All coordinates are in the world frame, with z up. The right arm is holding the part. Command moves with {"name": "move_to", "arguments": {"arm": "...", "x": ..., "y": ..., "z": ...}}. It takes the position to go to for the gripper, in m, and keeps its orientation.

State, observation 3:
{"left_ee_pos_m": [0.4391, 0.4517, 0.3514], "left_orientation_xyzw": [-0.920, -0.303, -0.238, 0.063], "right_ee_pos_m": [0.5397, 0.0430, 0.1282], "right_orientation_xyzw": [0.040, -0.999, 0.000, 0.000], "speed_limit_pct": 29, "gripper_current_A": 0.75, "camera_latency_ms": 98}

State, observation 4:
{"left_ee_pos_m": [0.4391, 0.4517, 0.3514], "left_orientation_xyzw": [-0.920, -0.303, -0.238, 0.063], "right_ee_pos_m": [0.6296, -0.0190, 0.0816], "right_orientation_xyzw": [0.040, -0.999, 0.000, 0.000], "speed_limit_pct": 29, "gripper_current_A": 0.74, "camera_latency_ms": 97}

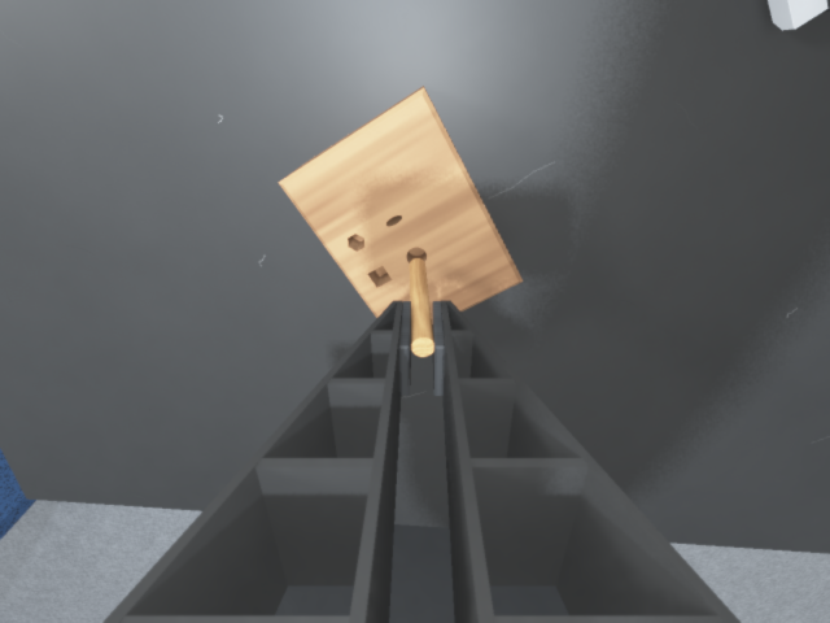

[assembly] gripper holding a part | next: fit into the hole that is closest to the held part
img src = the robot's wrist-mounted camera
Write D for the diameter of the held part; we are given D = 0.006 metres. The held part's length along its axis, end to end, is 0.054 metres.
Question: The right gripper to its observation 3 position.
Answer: {"name": "move_to", "arguments": {"arm": "right", "x": 0.5397, "y": 0.0430, "z": 0.1282}}
